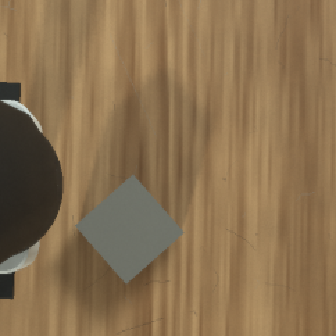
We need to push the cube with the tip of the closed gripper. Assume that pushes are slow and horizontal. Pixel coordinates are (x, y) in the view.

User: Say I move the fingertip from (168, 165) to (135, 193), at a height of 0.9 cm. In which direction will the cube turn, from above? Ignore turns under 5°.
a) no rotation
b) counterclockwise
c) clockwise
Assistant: b
